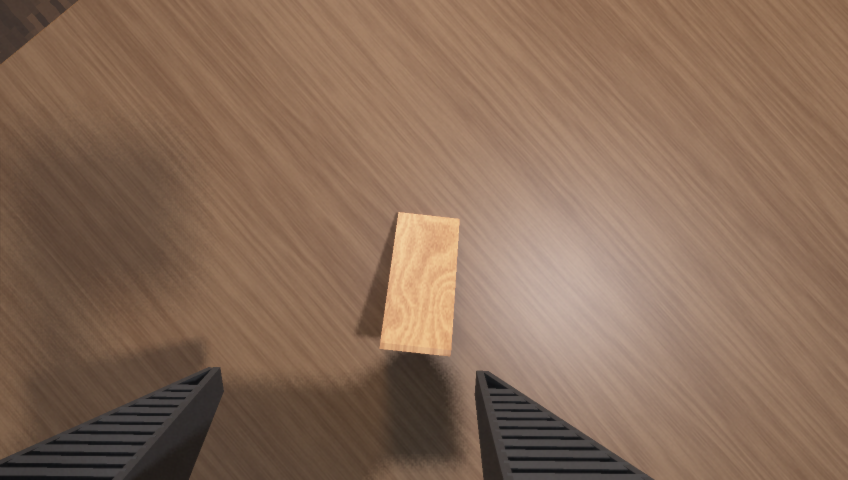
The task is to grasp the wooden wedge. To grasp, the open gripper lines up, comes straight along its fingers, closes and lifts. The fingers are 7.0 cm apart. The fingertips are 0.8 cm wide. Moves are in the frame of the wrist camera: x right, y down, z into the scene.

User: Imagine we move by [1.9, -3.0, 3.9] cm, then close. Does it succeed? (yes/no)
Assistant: yes

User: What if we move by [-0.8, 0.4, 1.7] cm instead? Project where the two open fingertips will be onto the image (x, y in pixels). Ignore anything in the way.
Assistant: [216, 376] and [443, 379]

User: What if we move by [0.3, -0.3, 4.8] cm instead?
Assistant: [280, 337] and [472, 340]

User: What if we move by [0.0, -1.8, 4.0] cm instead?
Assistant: [264, 298] and [463, 301]

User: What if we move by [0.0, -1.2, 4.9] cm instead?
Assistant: [272, 312] and [462, 315]
